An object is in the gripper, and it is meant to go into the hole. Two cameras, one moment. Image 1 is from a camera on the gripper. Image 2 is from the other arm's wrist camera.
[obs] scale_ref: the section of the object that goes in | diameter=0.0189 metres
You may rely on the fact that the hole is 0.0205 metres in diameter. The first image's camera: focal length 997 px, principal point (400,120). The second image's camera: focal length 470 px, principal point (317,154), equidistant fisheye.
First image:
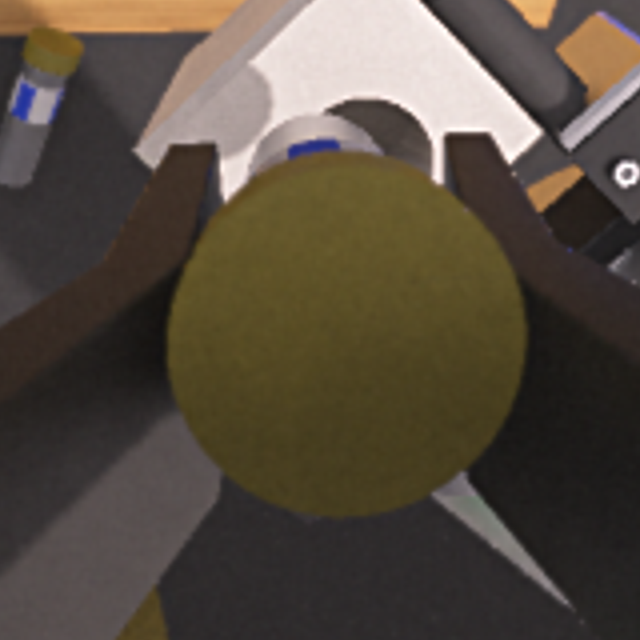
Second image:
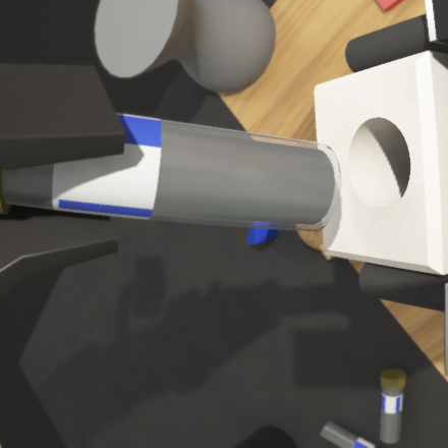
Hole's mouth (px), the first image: (365,164)
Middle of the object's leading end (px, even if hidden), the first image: (316,182)
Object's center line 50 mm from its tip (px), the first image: (333,264)
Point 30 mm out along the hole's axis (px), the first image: (379,245)
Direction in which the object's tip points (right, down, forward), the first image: [-0.11, -0.08, 0.99]
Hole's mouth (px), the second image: (377,164)
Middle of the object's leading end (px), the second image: (321,187)
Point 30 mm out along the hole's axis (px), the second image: (253,171)
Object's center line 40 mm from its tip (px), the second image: (131,166)
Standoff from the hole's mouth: 11.0 mm
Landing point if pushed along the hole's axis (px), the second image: (361,184)
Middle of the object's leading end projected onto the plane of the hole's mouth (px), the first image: (316,156)

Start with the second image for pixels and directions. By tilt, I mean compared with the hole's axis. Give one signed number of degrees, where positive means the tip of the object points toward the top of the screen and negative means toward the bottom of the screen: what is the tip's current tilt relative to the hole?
-9

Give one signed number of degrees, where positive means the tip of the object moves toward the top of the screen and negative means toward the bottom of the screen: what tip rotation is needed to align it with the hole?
9

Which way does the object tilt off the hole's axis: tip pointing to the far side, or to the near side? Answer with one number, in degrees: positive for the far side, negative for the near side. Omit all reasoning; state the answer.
-7

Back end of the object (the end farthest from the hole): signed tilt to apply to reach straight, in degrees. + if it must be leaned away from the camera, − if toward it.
-7°

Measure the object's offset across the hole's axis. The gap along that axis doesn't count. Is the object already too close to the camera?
No

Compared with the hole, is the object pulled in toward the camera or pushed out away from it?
Pushed out
